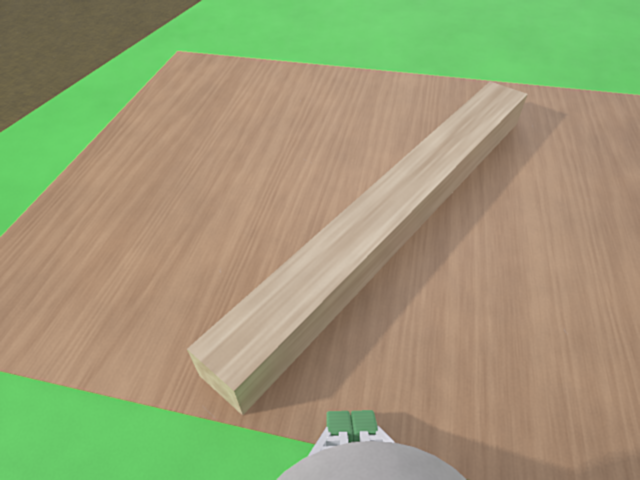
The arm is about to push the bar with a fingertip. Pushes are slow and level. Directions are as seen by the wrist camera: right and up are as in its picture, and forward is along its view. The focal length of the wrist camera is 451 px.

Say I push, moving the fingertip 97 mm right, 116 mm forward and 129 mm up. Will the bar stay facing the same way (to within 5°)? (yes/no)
yes

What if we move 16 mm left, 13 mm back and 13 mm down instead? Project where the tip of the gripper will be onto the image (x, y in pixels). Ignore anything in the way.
[305, 475]
